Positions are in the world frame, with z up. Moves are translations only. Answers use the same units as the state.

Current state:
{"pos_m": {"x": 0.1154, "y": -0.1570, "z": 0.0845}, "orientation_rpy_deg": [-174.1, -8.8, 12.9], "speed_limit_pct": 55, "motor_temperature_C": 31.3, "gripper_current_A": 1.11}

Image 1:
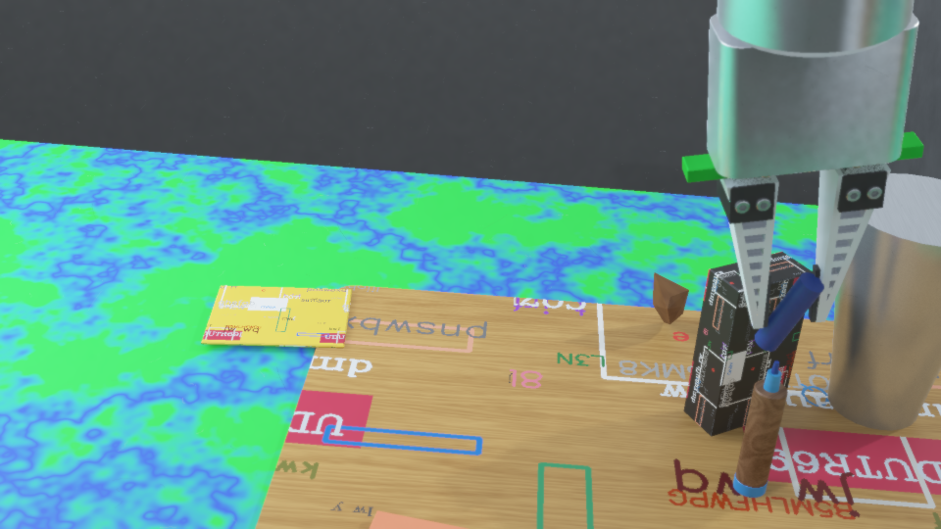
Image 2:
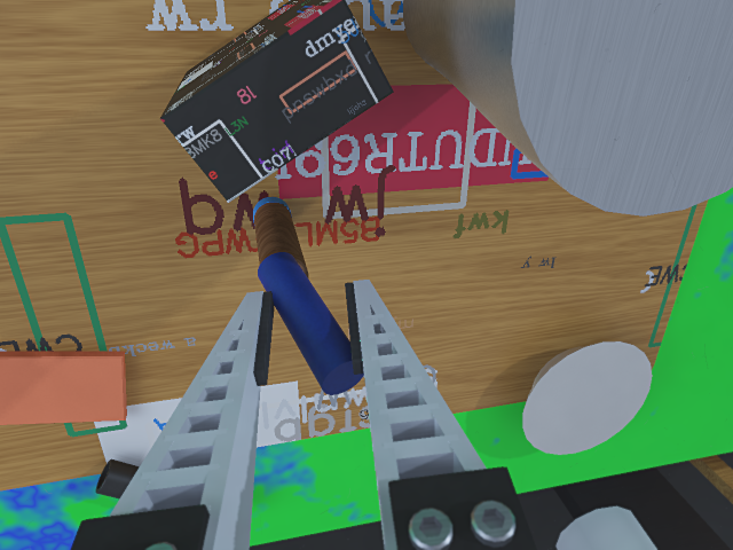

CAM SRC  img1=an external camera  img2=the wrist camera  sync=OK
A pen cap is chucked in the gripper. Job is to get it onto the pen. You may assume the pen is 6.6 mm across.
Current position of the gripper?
{"x": 0.1154, "y": -0.1570, "z": 0.0845}
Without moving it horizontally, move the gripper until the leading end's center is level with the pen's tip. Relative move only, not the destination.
{"x": 0.0000, "y": 0.0000, "z": -0.0020}
